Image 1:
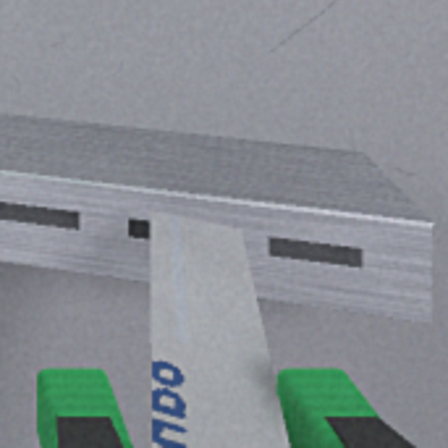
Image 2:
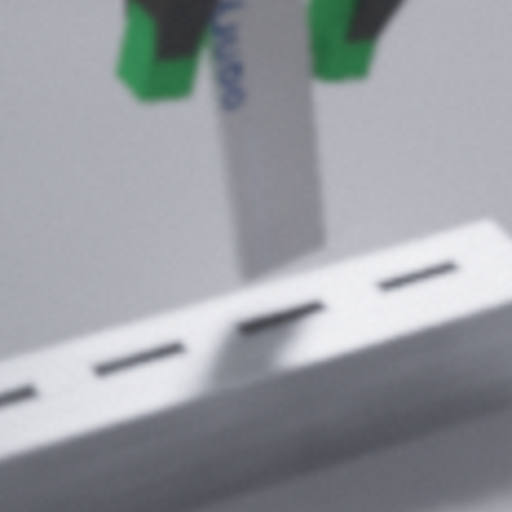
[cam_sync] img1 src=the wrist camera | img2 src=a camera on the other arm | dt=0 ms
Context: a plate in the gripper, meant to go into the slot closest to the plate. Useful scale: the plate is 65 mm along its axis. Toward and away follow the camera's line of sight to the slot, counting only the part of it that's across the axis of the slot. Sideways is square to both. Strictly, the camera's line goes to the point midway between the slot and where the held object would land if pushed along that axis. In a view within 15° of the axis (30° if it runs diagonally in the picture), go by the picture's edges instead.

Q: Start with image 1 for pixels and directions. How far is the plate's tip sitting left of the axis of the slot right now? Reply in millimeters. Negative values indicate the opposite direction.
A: -4.8
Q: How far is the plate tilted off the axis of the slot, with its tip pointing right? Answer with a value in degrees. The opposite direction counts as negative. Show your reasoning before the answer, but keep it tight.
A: Tip at (194, 226)
30 mm back along its center line: (207, 339)
If it were straight, that would be at (245, 348)
The difference has a component of 32.7 px left
At about 6.61 px/mm, that's 32.7 / 6.61 = 4.9 mm
Its back end leans asin(4.9 / 30) = 9° that way, so its tip points right
Answer: 9
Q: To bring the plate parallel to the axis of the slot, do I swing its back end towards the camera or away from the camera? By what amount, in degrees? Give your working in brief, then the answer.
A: If it were straight, the plate would be seen about 33° from end-on
It's seen about 30° from end-on
Its back end leans 33 - 30 = 3° towards the camera, so its tip points away from the camera
Answer: Away, 3°
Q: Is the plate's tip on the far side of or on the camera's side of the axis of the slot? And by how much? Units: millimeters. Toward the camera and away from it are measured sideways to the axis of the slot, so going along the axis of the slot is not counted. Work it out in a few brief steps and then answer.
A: Image 1: tip at (194, 226), slot at (171, 233)
Image 2: tip at (282, 261), slot at (282, 316)
Let g be the gap along the axis, d the offset away from image 1's camera, and s the offset to the right in image 1
s ≈ 4.8 mm
In image 1 it looks -0.2 mm out along the axis: 0.54 g + 0.84 d - 0.02 s = -0.2
In image 2 it looks 9.3 mm out along the axis: 0.75 g - 0.37 d + 0.56 s = 9.3
Solving: g = 6.6 mm, d = -4.4 mm
Answer: Camera's side, 4.4 mm
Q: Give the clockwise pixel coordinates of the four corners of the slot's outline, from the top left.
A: (128, 218), (216, 229), (216, 248), (127, 236)
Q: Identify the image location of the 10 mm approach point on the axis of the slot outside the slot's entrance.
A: (183, 266)
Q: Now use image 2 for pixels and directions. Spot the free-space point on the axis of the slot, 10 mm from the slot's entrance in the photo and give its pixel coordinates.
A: (287, 271)
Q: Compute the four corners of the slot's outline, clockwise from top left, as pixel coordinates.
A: (232, 322), (320, 296), (332, 310), (243, 337)
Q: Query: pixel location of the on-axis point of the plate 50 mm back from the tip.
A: (256, 34)
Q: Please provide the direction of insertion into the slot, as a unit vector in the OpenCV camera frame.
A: [0.01, 0.85, 0.52]
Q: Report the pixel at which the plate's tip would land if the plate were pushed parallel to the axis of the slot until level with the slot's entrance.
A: (279, 291)
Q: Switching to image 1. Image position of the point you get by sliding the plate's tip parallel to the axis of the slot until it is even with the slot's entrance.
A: (186, 206)
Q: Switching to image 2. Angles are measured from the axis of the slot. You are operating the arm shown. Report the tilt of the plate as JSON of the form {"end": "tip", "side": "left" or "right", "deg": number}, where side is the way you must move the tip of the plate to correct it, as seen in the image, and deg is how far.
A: {"end": "tip", "side": "left", "deg": 9}
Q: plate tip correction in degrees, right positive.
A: -9
